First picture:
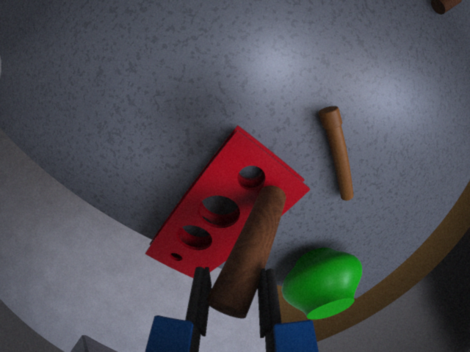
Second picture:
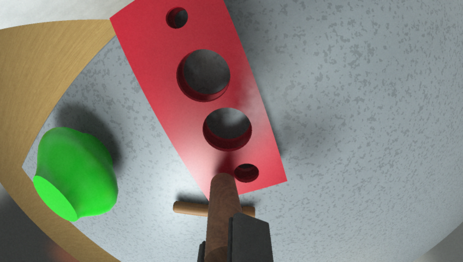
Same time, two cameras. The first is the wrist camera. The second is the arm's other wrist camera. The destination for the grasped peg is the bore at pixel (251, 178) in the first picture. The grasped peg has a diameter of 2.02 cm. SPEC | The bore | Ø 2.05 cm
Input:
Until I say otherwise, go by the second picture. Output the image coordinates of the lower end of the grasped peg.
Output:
x=223, y=184

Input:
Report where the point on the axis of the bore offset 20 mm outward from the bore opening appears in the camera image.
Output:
x=247, y=191

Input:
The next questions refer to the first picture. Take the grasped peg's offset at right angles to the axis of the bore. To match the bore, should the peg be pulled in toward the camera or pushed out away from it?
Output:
Pulled in

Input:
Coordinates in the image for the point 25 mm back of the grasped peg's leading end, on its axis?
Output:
x=263, y=220

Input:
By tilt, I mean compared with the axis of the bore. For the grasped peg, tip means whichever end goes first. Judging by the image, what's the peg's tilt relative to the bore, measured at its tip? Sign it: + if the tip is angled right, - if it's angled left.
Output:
21°

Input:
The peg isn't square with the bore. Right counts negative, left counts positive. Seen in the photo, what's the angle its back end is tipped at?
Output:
21°

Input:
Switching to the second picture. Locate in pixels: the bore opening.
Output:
x=246, y=173

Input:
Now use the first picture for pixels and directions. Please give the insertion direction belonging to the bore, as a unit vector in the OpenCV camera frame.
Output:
[0.02, -0.47, 0.88]

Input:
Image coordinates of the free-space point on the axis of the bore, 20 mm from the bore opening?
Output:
x=253, y=193

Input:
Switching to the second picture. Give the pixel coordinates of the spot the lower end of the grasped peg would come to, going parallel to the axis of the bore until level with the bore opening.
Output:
x=223, y=179

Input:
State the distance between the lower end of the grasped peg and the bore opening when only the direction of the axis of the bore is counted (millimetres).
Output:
5.4

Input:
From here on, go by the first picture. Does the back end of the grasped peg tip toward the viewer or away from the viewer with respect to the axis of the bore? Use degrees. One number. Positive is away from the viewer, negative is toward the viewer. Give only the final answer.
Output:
1

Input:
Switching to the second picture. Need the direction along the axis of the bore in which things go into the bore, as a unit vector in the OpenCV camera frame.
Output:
[0.02, -0.47, 0.88]

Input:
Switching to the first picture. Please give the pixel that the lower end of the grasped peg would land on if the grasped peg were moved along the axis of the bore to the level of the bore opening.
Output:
x=271, y=192

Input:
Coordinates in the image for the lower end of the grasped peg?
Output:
x=272, y=196

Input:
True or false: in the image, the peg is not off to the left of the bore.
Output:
True

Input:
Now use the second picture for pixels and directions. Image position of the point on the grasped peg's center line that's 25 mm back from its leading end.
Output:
x=224, y=198

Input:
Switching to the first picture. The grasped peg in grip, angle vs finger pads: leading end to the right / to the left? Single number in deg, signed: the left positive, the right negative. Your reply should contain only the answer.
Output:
-20
